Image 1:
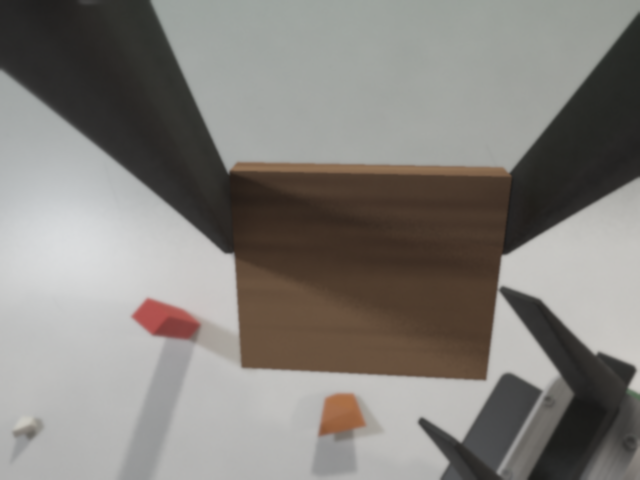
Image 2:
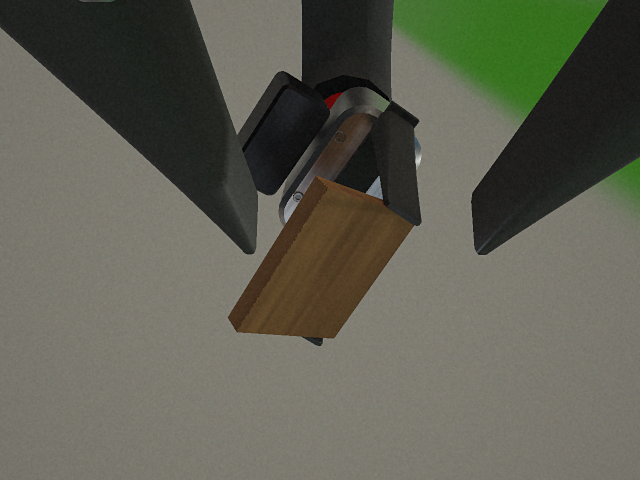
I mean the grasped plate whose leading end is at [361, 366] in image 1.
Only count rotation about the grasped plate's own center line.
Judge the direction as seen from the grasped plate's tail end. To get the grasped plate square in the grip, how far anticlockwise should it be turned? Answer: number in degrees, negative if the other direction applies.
4

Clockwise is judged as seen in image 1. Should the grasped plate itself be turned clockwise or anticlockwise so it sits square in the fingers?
anticlockwise

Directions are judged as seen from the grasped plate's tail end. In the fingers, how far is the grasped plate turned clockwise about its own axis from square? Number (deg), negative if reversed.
4

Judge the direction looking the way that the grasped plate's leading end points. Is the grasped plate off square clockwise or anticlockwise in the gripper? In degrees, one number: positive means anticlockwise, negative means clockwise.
-4
